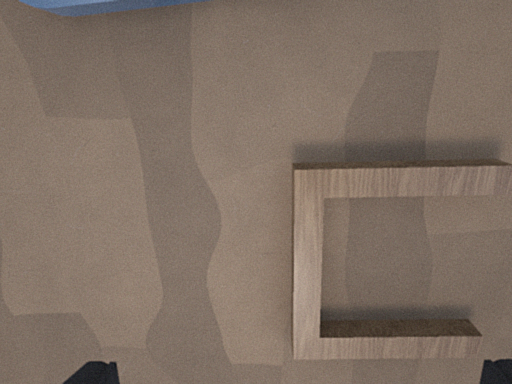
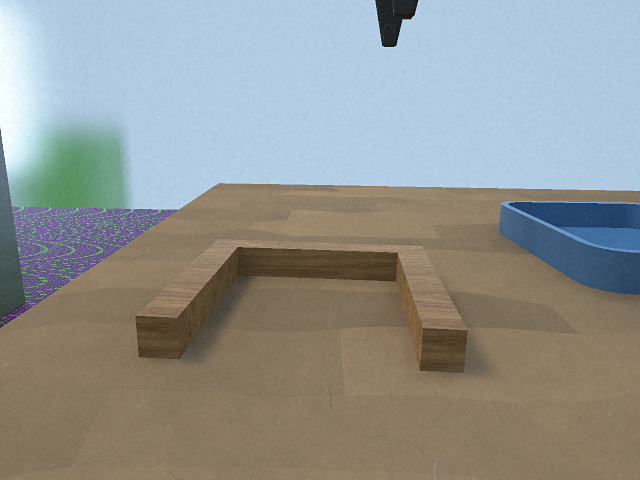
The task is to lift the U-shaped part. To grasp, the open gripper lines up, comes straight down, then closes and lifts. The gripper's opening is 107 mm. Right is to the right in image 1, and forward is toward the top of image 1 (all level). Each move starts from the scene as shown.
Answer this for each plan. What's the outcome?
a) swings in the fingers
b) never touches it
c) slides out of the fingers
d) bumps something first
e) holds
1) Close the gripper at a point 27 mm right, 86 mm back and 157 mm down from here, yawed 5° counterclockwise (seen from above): e
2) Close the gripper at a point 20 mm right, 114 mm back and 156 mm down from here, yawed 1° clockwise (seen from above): d
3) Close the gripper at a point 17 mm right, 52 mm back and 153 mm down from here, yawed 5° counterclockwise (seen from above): e
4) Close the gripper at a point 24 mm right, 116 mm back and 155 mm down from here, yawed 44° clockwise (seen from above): c
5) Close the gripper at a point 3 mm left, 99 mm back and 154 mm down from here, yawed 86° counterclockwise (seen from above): b
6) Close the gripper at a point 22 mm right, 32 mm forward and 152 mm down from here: d
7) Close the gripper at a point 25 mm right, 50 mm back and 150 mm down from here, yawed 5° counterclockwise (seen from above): e
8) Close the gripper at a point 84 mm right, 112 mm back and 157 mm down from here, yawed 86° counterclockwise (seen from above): e
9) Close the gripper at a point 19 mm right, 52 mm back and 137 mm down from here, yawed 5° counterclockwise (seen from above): b
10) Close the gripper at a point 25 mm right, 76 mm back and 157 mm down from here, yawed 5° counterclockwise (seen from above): e
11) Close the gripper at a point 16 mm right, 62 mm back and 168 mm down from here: d
